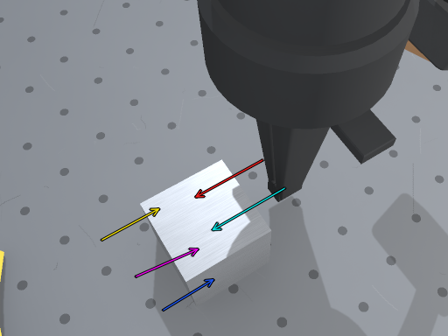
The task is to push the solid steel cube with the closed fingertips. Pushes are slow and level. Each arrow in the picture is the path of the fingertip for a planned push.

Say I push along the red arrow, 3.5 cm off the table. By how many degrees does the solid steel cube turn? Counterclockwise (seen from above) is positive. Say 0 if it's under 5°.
32
